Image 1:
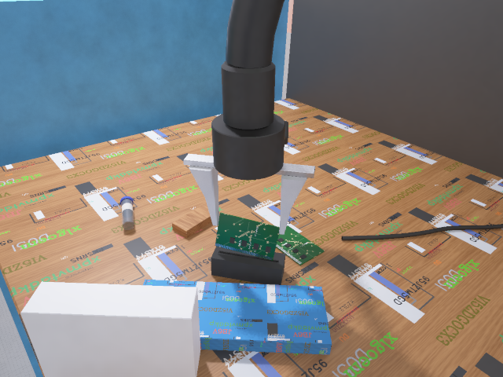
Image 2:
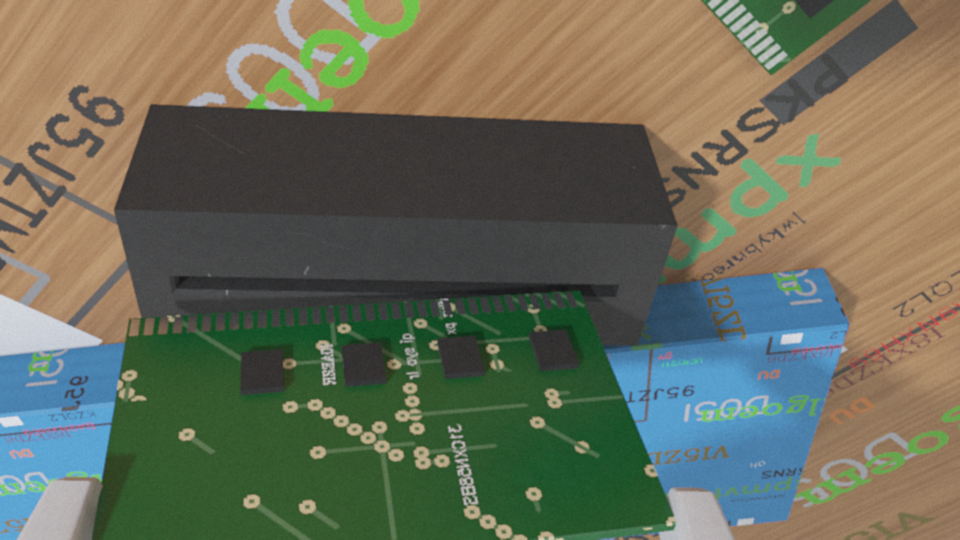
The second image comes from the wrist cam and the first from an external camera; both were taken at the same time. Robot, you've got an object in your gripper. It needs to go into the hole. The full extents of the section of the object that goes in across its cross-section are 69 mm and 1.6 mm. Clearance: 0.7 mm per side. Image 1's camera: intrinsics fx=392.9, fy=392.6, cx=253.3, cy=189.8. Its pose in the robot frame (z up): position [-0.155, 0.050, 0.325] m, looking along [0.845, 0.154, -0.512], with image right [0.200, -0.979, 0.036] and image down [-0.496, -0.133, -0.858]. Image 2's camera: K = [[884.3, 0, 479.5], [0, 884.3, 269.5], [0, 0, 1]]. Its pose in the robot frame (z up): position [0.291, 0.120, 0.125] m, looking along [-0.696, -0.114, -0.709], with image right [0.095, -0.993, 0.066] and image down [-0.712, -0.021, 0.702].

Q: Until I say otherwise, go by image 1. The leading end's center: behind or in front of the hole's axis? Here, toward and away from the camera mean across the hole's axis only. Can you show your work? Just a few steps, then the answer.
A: Image 1: leading end at [243, 252], hole at [248, 256]
Image 2: leading end at [365, 307], hole at [402, 289]
Let g be the gap along the axis, d the offset away from image 1's camera, and s the offset to the right in image 1
s ≈ -5.6 mm
In image 1 it looks 3.9 mm out along the axis: 0.76 g + 0.65 d + 0.01 s = 3.9
In image 2 it looks 2.7 mm out along the axis: 0.72 g - 0.69 d - 0.11 s = 2.7
Solving: g = 4.1 mm, d = 1.3 mm
Answer: Behind

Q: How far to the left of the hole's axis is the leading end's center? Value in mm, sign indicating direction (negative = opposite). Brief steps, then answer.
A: Leading end at [243, 252], hole at [248, 256]
Gap along the axis ≈ 4.1 mm
Pushed straight in, it lands at [243, 255]
Its miss has a component of 4.8 px to the left
Scale that way ≈ 0.86 px/mm
Offset = 4.8 / 0.86 = 5.6 mm
Answer: 5.6

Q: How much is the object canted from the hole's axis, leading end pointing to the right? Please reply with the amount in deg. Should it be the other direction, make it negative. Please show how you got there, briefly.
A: Leading end at [243, 252]
30 mm back along its center line: [247, 231]
If it were straight, that would be at [244, 232]
The difference has a component of 3.5 px to the right
At about 0.9 px/mm, that's 3.5 / 0.9 = 3.9 mm
Its rear end leans asin(3.9 / 30) = 7° that way, so its leading end points to the left
Answer: -7

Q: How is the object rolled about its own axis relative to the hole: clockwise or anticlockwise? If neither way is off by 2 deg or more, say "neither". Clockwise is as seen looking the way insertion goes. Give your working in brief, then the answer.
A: Across its leading end, its midline runs from [216, 245] to [271, 260]
Matched to the hole, that would run from [216, 245] to [271, 260]
So it's rolled about 0°
Answer: neither

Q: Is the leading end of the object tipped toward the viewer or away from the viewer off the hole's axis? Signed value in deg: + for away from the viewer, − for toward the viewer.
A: -4
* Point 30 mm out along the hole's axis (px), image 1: [249, 235]
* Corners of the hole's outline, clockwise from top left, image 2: [173, 278], [619, 287], [615, 299], [176, 291]
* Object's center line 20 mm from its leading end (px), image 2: [378, 402]
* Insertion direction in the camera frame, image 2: [-0.07, -0.70, 0.71]
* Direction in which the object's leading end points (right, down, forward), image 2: [-0.19, -0.63, 0.76]
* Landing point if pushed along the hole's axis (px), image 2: [366, 288]

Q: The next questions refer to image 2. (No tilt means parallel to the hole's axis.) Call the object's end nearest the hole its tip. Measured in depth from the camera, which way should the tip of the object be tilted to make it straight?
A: Toward the camera

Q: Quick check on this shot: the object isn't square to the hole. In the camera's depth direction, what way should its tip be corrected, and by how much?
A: Toward the camera, 6°

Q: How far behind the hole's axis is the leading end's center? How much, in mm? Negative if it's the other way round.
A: -0.2
